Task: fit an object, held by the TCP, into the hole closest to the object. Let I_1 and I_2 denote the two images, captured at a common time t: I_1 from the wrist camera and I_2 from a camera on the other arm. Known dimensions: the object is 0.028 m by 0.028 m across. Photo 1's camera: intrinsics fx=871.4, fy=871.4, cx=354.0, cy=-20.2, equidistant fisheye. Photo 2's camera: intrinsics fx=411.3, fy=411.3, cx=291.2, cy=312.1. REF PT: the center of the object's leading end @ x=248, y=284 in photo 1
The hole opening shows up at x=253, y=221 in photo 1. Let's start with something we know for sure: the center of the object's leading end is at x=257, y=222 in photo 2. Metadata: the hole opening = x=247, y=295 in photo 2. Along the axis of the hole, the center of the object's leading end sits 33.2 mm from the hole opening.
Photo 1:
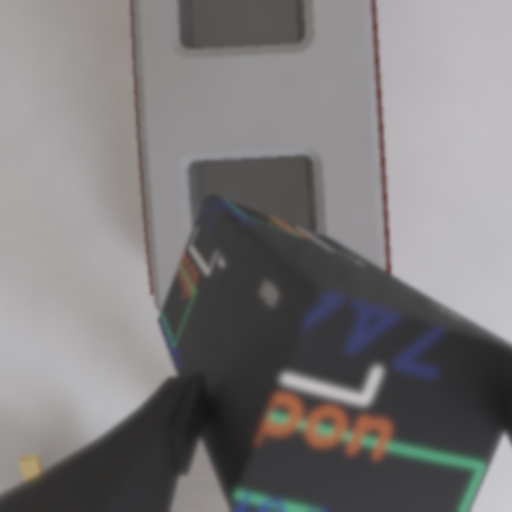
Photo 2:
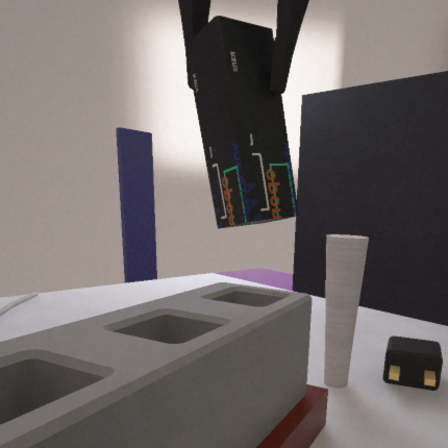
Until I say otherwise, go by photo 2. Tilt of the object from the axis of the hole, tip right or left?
right
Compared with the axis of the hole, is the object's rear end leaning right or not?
no
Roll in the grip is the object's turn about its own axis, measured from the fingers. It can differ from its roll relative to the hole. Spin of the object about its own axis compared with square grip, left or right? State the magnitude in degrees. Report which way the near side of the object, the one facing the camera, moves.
26 degrees left
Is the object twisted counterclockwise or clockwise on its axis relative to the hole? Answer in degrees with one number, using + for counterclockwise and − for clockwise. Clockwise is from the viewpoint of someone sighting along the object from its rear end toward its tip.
-26
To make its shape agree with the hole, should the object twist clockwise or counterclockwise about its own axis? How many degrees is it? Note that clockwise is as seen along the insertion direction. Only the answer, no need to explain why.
26 degrees counterclockwise
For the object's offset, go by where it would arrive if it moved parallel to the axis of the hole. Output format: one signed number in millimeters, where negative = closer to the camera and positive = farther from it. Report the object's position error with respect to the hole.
5
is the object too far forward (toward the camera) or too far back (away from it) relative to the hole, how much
too far back, 5 mm
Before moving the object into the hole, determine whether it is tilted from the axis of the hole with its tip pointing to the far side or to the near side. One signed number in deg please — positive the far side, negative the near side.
-5
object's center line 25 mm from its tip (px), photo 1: x=278, y=318
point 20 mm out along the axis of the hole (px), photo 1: x=253, y=239
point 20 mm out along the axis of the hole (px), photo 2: x=248, y=252
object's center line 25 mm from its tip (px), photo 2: x=248, y=165
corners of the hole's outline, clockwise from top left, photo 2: x=203, y=297, x=236, y=286, x=288, y=294, x=260, y=306
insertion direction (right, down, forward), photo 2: [-0.05, 0.97, 0.26]
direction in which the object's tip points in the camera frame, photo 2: [0.15, 0.97, 0.18]
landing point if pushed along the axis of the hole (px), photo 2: x=256, y=293
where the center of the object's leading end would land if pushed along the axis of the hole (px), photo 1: x=250, y=246
